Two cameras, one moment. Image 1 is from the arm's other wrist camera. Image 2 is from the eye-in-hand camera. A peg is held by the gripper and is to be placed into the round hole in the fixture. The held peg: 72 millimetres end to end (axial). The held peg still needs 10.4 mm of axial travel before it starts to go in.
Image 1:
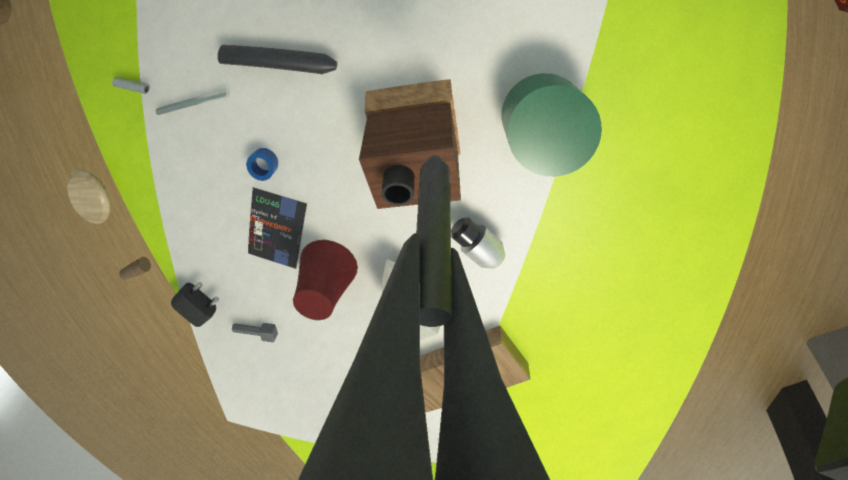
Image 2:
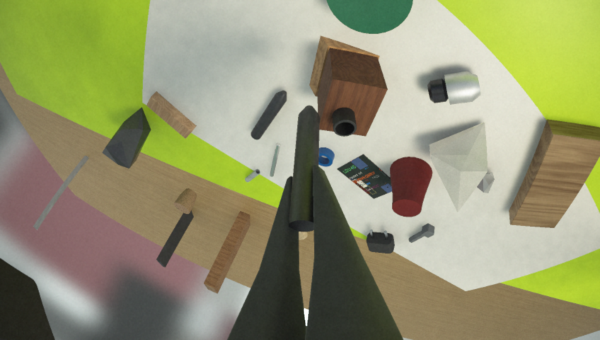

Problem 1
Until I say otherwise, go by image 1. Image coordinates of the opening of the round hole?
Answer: [397, 194]
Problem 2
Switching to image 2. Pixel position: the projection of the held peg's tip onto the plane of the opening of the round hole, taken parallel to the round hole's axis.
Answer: [309, 96]
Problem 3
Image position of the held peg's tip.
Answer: [309, 108]
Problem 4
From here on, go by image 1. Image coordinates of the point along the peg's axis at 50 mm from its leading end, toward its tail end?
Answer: [432, 259]
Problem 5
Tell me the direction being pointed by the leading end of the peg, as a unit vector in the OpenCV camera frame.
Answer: [0.04, -0.78, 0.63]
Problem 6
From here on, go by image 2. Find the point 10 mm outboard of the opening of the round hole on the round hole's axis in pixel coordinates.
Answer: [346, 140]
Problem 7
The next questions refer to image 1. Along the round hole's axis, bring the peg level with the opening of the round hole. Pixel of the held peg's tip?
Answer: [435, 144]
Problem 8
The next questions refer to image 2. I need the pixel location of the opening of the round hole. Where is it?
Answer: [344, 128]
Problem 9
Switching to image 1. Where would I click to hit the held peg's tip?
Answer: [435, 160]
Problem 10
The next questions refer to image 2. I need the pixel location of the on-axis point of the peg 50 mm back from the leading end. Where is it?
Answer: [305, 183]
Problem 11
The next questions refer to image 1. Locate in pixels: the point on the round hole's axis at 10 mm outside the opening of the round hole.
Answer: [396, 210]
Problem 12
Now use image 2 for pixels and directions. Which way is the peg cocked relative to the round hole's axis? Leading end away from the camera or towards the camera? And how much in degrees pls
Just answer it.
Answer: towards, 0.3 deg
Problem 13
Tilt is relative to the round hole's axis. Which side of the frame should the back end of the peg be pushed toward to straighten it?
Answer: Right
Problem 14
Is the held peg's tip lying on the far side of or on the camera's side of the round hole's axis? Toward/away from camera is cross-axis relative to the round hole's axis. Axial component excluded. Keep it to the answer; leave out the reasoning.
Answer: camera's side
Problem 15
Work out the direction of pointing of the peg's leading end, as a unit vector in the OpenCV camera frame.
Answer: [0.06, -0.82, 0.57]
